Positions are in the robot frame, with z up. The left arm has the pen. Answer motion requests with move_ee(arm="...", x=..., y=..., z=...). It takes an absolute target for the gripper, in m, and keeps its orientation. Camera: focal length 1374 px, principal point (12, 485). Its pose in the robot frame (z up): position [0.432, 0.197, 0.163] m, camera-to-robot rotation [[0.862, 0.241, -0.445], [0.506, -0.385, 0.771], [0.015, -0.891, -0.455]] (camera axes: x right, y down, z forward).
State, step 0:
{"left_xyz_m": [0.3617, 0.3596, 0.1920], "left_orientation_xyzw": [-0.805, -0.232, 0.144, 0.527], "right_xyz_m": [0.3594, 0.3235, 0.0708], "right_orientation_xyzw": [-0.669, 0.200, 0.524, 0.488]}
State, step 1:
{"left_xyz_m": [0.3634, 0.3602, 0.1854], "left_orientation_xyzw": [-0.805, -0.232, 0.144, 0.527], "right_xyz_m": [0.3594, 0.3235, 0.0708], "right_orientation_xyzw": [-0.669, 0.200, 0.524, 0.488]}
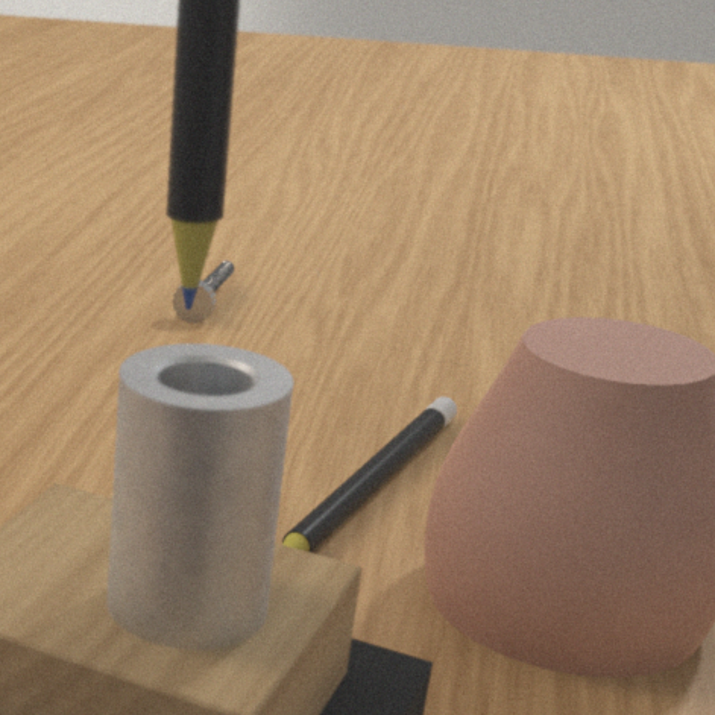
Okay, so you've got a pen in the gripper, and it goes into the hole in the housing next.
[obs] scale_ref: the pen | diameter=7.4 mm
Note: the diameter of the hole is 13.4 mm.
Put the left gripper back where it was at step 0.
move_ee(arm="left", x=0.3617, y=0.3596, z=0.1920)
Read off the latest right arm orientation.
[-0.669, 0.200, 0.524, 0.488]
